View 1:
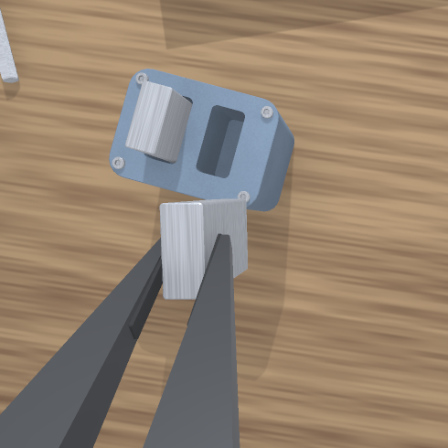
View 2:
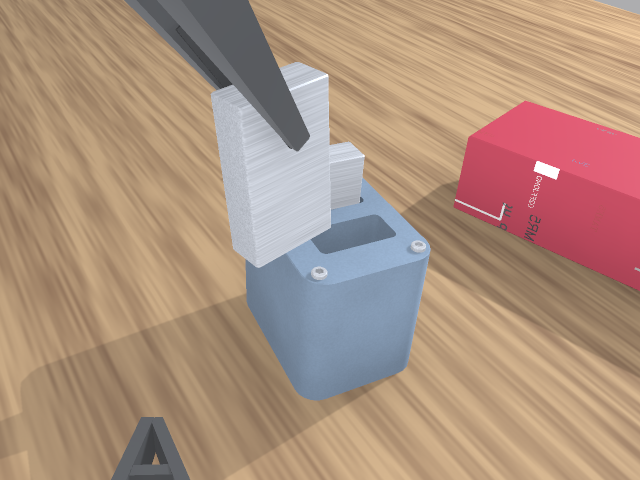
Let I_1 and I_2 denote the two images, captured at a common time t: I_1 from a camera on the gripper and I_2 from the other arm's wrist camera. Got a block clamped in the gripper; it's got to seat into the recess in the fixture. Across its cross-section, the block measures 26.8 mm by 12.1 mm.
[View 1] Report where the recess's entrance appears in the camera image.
(220, 141)

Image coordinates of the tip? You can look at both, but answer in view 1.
(231, 234)

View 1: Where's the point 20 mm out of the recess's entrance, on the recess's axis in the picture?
(205, 132)

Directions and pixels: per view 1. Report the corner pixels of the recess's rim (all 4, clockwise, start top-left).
(213, 103), (246, 112), (227, 179), (194, 170)

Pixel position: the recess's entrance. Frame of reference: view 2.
(351, 233)

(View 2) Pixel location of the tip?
(283, 238)

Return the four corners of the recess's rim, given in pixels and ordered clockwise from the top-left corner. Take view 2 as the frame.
(303, 230), (377, 213), (398, 235), (322, 255)

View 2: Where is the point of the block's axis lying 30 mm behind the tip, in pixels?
(275, 144)

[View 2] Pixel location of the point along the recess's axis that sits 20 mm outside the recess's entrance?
(356, 184)

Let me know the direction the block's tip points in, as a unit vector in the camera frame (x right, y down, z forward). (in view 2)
[0.03, 0.79, 0.61]

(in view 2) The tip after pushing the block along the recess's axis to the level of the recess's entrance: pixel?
(282, 295)

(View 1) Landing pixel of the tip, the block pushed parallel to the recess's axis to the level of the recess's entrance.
(244, 233)

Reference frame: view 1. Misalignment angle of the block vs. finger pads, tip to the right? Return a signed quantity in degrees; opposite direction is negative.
3

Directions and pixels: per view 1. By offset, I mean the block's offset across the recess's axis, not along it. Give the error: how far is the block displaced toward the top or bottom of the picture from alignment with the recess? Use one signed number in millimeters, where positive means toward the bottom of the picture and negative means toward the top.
+34.3 mm

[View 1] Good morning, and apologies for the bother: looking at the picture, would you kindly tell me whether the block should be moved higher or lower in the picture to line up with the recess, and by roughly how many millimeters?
Higher, by 34.3 mm

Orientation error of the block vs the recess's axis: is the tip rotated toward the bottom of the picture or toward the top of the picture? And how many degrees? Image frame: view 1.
Up, 5°

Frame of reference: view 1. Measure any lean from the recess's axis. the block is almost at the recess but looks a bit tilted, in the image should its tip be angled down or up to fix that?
its tip should be angled down.

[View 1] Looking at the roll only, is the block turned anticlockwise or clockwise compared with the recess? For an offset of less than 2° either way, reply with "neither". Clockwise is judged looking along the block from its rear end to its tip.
Anticlockwise

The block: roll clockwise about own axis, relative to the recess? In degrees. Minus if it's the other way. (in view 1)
-16

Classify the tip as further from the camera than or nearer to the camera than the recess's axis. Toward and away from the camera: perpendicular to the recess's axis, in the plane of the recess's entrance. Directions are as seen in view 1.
Nearer

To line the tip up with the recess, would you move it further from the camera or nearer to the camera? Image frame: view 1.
Further

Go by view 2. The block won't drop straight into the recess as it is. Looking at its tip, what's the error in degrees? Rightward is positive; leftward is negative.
+4°

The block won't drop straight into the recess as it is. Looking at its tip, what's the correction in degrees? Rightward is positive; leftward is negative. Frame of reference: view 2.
-4°
